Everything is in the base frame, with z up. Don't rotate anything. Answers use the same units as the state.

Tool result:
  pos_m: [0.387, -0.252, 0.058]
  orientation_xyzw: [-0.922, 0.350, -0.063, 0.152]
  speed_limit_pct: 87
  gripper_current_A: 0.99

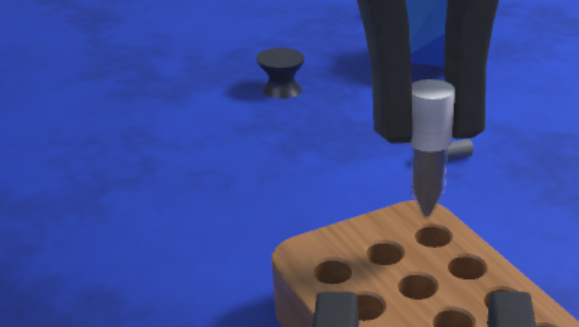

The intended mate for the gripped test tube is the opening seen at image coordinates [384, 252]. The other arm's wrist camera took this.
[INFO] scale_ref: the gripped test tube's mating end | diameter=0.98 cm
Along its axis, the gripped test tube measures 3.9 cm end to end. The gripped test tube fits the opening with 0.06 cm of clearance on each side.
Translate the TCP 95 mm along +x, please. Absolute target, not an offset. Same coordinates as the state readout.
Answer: [0.482, -0.252, 0.058]
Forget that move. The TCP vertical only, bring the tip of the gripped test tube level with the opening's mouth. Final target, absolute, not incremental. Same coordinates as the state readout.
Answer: [0.387, -0.252, 0.046]
